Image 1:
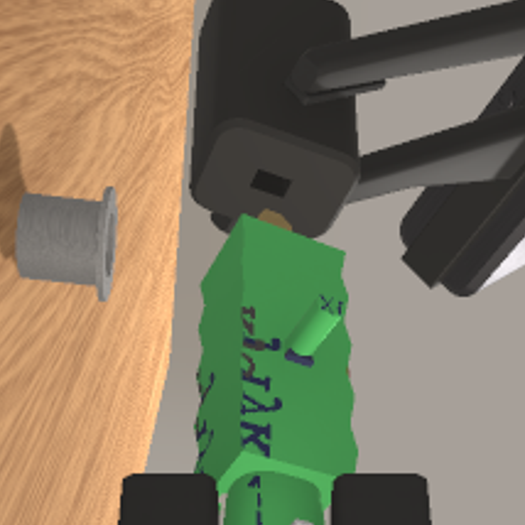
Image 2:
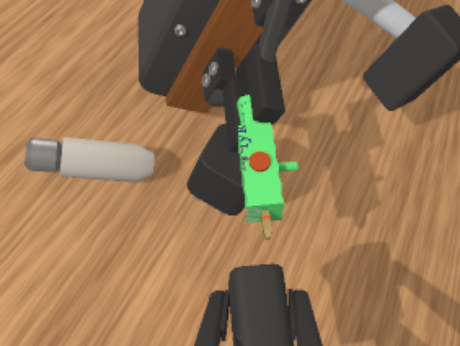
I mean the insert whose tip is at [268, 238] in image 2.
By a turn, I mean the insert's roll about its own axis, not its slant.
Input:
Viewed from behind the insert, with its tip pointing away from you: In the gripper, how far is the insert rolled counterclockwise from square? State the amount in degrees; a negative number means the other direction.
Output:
-26
